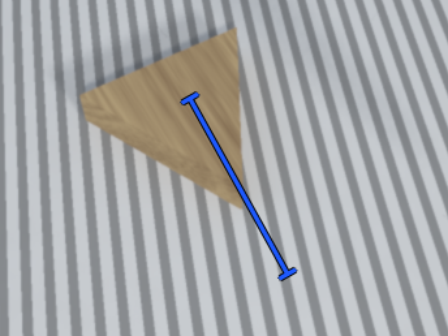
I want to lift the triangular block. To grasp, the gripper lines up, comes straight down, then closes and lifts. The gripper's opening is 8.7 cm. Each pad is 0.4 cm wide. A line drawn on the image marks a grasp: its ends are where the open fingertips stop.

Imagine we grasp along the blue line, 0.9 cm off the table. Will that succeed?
No.
